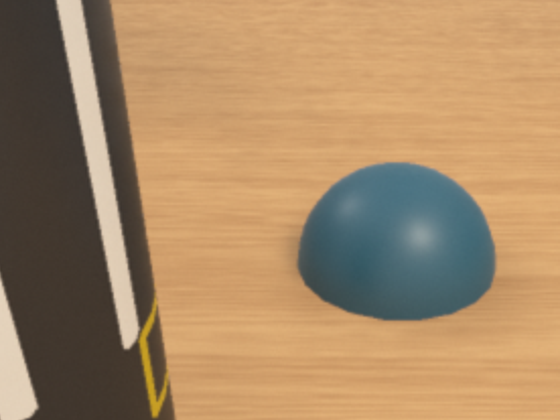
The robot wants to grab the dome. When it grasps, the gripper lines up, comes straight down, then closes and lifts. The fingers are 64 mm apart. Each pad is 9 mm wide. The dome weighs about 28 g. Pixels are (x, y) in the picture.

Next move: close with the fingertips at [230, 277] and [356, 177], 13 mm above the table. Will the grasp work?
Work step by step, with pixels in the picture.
Way in: clear.
The fingers overlap it by 8 mm from their tips.
They only catch its edge, so the first finger pushes it aside.
Answer: No
